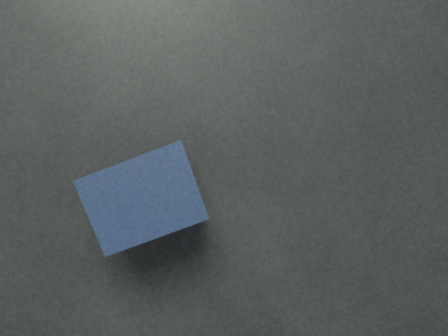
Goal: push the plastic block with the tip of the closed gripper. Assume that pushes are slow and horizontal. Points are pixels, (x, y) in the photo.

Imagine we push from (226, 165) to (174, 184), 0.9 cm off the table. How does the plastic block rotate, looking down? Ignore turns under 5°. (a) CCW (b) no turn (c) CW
b
